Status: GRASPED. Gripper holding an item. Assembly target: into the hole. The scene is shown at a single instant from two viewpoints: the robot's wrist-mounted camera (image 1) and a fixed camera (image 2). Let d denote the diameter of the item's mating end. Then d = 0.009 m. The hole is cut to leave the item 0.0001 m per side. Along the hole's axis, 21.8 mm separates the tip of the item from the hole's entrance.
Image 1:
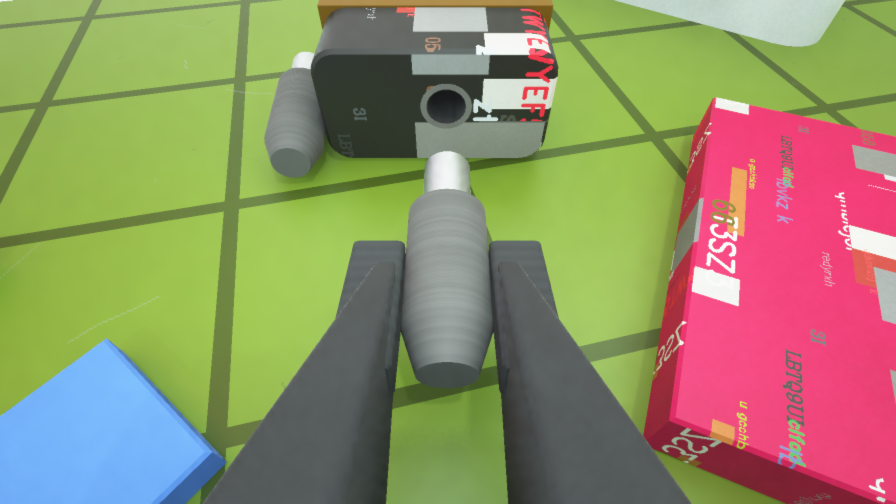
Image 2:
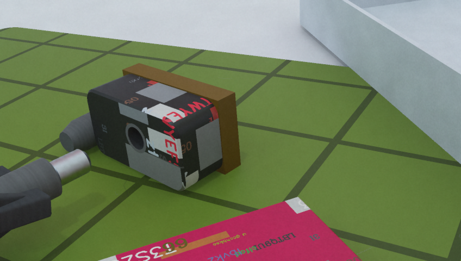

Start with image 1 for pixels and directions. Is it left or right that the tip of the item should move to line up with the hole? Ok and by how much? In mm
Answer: 0.2 mm left
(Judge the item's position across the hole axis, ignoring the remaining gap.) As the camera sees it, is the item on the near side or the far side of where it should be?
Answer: the near side
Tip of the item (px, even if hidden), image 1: (447, 164)
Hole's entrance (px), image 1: (446, 107)
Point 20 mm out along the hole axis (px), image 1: (446, 164)
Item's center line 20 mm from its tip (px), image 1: (447, 242)
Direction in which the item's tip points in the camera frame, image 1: [0.00, -0.79, 0.62]
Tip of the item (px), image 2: (85, 159)
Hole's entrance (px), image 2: (135, 138)
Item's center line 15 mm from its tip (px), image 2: (47, 178)
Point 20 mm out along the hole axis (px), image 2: (90, 160)
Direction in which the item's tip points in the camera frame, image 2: [0.68, -0.38, 0.62]
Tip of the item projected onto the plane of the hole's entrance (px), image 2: (135, 134)
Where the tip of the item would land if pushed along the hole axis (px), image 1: (447, 101)
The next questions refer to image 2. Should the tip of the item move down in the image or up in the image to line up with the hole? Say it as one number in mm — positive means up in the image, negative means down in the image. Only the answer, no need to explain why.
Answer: -1.2
